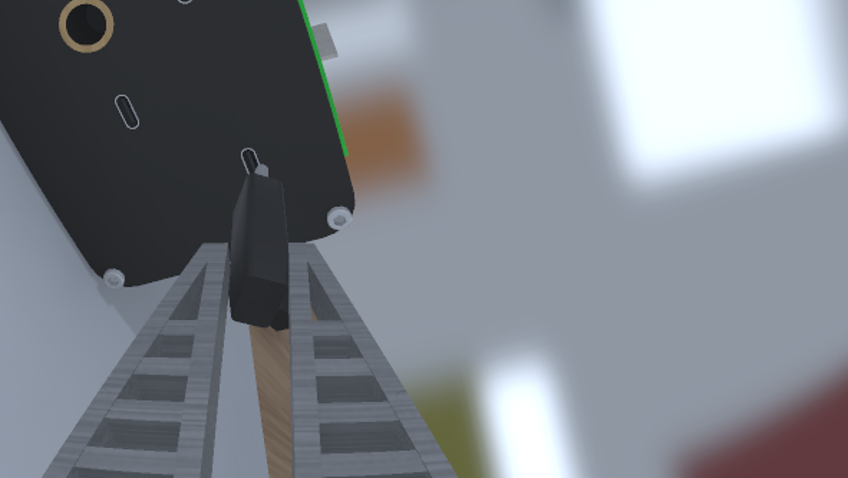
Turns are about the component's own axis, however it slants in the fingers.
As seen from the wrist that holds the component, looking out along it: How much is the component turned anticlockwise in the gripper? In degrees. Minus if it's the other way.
-20

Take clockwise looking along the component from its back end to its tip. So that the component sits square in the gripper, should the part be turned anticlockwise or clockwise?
anticlockwise

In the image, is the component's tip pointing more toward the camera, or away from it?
away
